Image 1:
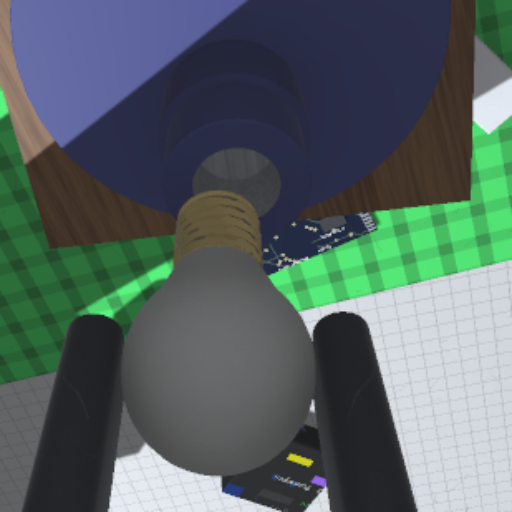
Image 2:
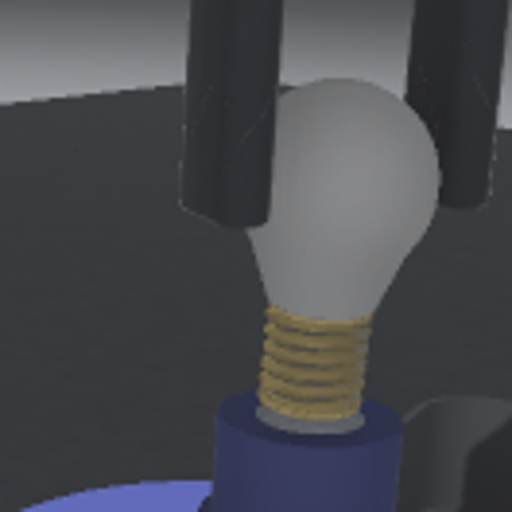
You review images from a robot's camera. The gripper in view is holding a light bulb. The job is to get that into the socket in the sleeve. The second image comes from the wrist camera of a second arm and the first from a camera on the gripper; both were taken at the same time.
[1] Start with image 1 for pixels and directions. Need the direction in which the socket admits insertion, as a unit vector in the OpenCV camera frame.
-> [-0.01, -0.45, 0.89]
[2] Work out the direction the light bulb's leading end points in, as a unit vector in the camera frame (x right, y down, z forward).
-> [-0.01, -0.52, 0.85]
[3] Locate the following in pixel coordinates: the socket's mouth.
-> (236, 186)
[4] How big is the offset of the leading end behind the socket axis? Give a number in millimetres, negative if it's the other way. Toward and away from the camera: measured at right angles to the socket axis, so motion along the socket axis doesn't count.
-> +5.1
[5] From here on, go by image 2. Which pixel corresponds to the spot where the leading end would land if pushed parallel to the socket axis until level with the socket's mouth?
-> (306, 428)
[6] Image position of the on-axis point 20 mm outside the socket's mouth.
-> (319, 297)
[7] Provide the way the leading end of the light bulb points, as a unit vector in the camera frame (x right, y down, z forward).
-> [-0.06, 0.92, 0.40]
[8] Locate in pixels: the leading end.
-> (308, 401)
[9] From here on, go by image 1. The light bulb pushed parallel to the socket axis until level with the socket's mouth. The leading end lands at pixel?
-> (217, 207)
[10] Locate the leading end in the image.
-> (217, 221)
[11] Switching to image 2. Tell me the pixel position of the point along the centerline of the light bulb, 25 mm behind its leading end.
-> (327, 251)
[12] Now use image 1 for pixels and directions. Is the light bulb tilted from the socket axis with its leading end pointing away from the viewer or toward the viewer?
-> Toward
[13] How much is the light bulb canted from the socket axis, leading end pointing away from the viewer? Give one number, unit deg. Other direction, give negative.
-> -4
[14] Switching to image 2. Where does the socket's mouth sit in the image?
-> (309, 415)
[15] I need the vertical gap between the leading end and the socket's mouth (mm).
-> 4.7
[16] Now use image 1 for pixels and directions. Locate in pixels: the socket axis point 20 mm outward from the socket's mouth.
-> (239, 246)
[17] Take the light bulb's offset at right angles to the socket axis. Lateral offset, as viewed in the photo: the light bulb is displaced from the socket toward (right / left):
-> Left
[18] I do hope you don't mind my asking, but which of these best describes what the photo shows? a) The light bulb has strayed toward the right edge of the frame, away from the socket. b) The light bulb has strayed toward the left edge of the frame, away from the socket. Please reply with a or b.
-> b
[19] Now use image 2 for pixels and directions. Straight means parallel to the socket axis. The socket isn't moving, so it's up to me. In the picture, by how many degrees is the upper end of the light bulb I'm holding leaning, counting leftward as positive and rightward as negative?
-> -2°
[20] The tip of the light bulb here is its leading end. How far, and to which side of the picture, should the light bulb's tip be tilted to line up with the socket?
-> 2° to the right
